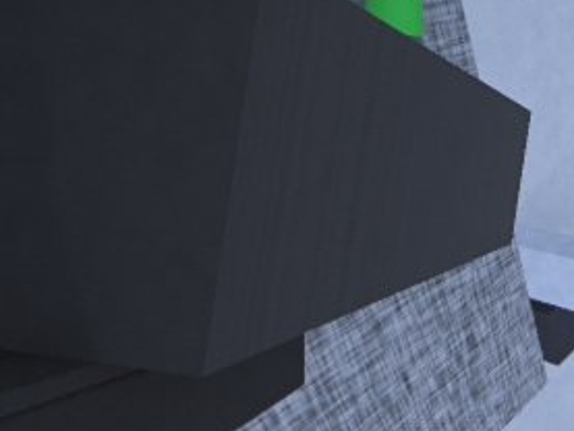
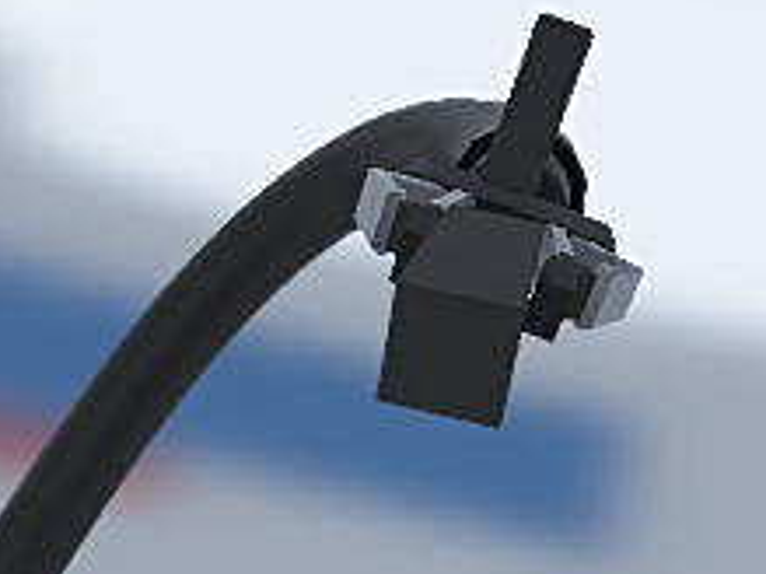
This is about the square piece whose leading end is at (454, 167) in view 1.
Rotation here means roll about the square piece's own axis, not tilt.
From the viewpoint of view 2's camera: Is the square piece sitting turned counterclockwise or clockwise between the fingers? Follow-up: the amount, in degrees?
9 degrees counterclockwise
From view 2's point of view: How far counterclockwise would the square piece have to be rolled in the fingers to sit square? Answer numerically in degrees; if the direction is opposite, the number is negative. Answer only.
-9
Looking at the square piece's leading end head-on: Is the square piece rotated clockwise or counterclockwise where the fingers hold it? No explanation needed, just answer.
counterclockwise
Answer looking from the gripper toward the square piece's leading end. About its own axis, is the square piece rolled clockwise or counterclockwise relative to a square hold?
clockwise
